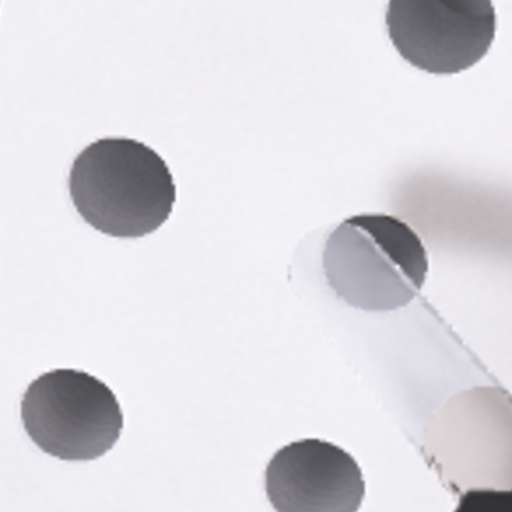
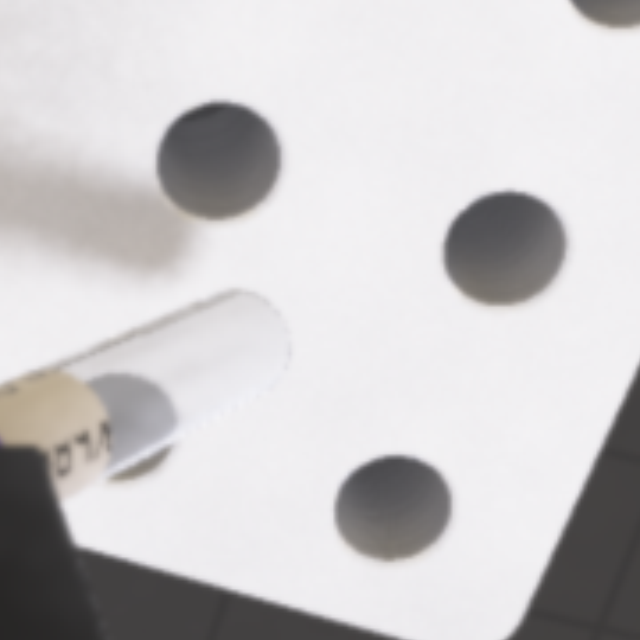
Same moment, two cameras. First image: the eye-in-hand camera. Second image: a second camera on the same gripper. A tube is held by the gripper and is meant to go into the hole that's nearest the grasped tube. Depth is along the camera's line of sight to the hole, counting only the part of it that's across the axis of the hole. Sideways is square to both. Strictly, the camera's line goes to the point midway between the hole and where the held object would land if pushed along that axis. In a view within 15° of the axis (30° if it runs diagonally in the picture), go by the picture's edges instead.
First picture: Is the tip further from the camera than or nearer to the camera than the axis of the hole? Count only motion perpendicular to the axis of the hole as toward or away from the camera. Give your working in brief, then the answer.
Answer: The first picture: tip at [331, 262], hole at [374, 264]
The second picture: tip at [242, 341], hole at [219, 163]
Let g be the gap along the axis, d the offset away from the first picture's camera, and s the offset to the right in the first picture
s ≈ -4.7 mm
In the first picture it looks 2.0 mm out along the axis: 0.36 g + 0.93 d + 0.02 s = 2.0
In the second picture it looks 17.6 mm out along the axis: 0.33 g - 0.62 d - 0.71 s = 17.6
Solving: g = 27.5 mm, d = -8.4 mm
Answer: Nearer
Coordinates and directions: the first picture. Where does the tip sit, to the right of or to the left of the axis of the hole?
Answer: Left
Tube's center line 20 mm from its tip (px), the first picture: [395, 339]
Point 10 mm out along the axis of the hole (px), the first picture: [361, 290]
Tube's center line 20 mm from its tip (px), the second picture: [158, 381]
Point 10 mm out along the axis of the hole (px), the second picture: [228, 193]
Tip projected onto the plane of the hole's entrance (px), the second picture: [215, 244]
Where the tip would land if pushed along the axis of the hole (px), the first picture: [370, 195]
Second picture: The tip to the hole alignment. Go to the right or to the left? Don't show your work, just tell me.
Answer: Right
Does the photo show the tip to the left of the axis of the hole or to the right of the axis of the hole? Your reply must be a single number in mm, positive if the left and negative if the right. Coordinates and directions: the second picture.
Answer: 3.0
